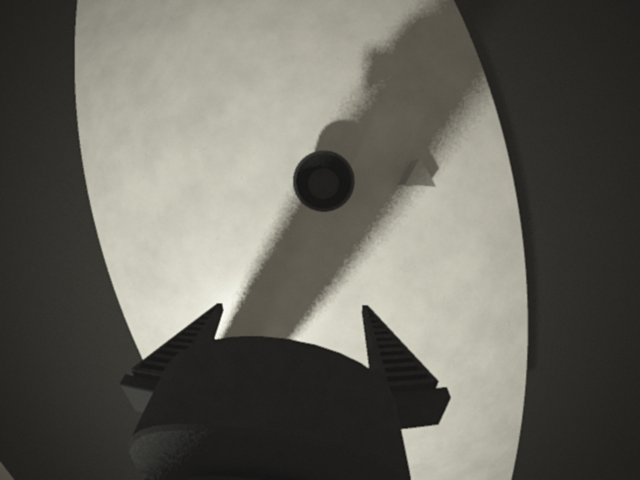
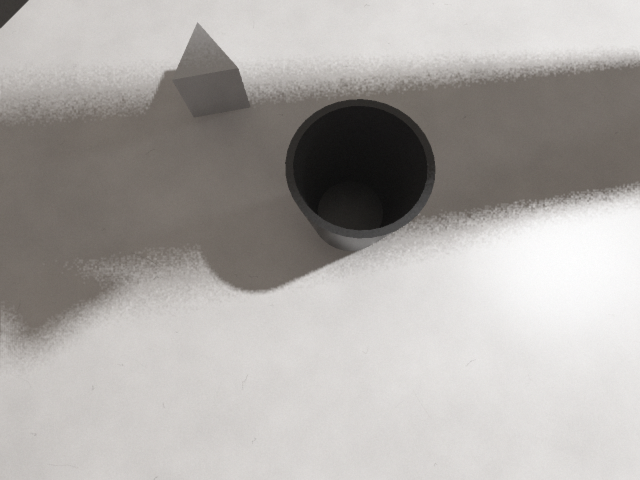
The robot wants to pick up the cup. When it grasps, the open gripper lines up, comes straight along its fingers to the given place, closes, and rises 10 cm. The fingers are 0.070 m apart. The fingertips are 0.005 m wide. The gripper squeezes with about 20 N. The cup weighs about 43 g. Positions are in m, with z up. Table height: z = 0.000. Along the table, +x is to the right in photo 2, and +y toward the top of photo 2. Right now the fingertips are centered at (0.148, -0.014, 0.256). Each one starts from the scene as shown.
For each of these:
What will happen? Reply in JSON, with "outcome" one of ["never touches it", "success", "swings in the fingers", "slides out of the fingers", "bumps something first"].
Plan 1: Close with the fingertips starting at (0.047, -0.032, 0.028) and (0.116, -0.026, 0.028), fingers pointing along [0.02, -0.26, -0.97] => {"outcome": "slides out of the fingers"}
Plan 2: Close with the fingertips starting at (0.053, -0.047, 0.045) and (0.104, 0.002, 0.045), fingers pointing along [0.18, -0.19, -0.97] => {"outcome": "bumps something first"}
